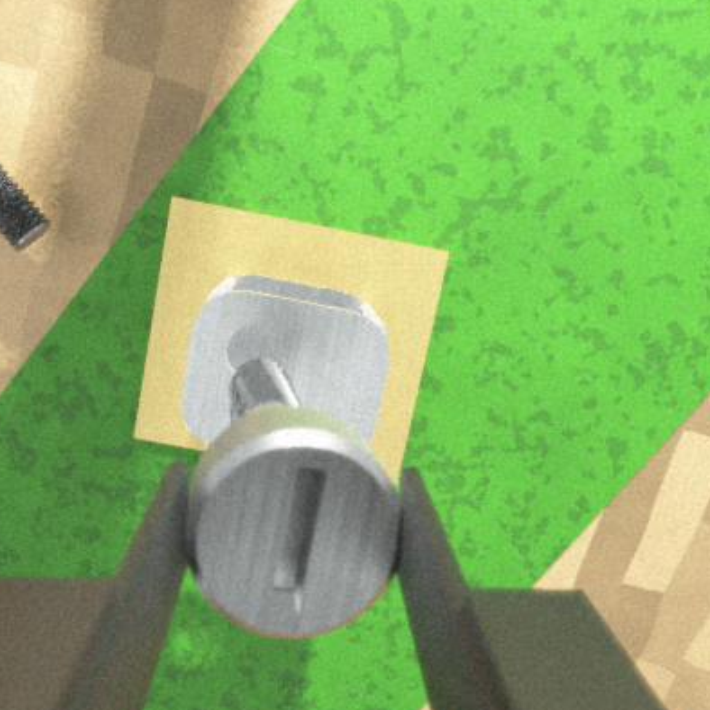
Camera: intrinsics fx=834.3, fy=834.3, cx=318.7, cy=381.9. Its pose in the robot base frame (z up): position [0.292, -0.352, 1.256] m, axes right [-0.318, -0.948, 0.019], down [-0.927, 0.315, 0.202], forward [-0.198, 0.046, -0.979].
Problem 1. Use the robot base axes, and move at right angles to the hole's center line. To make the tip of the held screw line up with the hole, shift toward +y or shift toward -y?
+y
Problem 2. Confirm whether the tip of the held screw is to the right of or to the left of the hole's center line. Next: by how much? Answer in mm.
3.7 mm right
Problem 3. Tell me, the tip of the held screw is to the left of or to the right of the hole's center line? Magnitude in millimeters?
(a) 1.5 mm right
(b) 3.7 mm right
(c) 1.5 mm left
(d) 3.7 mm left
b
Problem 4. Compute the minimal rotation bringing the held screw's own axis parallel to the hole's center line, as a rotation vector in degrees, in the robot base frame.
[-6, 2, 0]
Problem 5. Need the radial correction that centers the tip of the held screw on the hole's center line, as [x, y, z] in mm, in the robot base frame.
[5.3, 2.1, 0.0]
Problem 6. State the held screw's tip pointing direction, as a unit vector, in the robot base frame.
[0.03, 0.10, -0.99]
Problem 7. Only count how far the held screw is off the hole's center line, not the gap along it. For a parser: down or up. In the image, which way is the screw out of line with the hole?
down
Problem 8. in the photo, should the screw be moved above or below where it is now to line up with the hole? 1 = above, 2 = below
1
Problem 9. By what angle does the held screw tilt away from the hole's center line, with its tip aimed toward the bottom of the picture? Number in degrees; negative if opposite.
0
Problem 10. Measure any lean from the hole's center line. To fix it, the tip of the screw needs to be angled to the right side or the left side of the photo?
It needs to be angled to the right side.
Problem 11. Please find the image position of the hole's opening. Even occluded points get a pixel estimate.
(254, 354)
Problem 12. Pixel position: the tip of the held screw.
(260, 388)
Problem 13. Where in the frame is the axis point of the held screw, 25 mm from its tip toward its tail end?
(264, 406)
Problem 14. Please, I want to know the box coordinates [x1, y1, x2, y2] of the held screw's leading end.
[231, 360, 288, 416]
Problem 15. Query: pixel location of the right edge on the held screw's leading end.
(288, 387)
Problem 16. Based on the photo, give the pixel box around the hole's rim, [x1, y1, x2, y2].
[226, 325, 283, 382]
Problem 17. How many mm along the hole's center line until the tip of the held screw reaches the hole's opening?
Hard to tell from nearly end-on: roughly 32 to 63 mm. A look from the side would settle it.
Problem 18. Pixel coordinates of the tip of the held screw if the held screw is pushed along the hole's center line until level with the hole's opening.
(265, 366)
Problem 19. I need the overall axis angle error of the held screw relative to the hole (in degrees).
6
